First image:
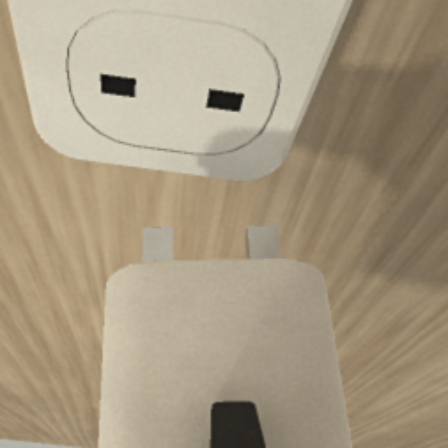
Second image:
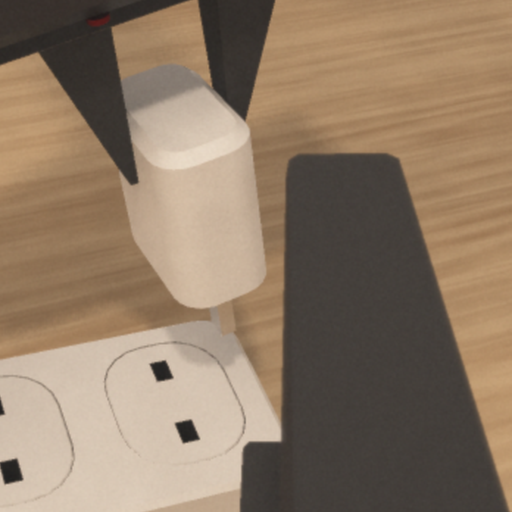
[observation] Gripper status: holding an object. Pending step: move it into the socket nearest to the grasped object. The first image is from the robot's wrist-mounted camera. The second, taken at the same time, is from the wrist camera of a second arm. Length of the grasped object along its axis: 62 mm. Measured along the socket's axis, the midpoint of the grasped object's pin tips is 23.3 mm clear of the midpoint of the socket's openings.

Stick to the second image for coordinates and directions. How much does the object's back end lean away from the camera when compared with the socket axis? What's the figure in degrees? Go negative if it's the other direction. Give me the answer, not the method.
1
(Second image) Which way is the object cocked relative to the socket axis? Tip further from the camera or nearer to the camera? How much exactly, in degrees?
nearer, 1 degree
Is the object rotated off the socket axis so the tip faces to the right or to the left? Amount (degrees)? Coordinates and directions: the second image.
right, 11 degrees
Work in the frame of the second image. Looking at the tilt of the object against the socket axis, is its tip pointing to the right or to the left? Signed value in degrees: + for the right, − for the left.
11
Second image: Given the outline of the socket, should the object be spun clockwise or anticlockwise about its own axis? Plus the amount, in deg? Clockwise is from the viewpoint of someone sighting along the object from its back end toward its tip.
clockwise, 5 degrees
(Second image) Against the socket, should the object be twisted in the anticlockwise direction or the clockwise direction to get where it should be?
clockwise
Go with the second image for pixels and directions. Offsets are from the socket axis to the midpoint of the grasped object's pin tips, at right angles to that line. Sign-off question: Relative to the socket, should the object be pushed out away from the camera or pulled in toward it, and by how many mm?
In toward the camera, 14.9 mm
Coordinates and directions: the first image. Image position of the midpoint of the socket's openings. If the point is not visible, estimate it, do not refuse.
(171, 93)
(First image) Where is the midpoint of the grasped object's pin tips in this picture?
(209, 231)
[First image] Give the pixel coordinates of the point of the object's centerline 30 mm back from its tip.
(215, 353)
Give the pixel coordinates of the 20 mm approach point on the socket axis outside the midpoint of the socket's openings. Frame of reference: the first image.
(161, 176)
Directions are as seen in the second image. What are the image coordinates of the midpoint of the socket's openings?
(174, 400)
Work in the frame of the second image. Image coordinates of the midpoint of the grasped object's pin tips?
(206, 302)
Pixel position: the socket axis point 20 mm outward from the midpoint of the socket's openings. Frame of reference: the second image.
(178, 349)
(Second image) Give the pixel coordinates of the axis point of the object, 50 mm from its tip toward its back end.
(180, 149)
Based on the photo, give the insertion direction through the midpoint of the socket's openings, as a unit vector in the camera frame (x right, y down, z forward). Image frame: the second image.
[-0.05, 0.74, 0.67]
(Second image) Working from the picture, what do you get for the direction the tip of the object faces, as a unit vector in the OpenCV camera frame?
[0.15, 0.75, 0.64]
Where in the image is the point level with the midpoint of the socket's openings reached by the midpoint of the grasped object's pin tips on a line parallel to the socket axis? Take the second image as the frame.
(199, 362)
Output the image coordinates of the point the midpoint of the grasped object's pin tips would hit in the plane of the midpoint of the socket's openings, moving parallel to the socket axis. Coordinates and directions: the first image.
(217, 140)
